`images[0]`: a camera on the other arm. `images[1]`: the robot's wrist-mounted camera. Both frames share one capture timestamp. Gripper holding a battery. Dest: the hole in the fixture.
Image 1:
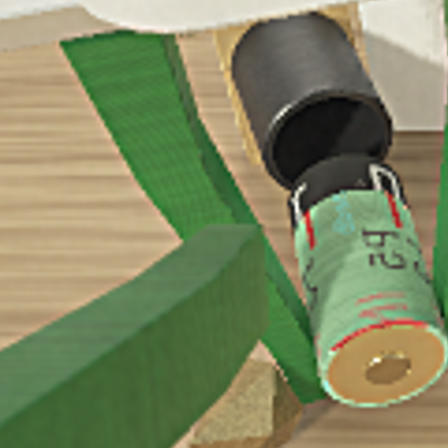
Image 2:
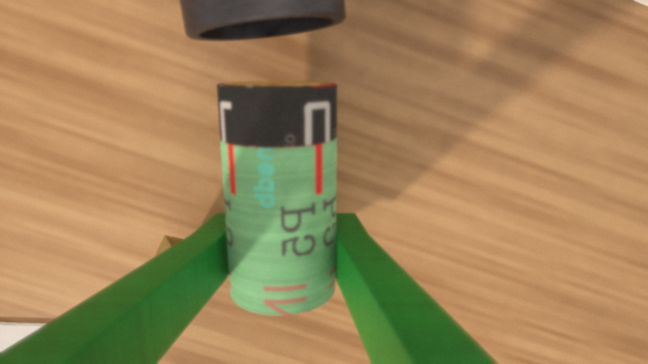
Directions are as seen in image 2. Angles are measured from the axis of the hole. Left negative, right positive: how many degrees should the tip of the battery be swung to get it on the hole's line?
-7°
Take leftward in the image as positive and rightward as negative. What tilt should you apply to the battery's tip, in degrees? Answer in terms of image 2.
7°
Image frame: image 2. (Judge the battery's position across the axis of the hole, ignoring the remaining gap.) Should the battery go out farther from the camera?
No
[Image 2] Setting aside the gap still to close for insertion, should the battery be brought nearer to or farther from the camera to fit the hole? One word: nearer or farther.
nearer
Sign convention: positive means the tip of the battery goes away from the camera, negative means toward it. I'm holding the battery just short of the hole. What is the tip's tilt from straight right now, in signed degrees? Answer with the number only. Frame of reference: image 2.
-2
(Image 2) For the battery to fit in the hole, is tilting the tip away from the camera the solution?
Yes
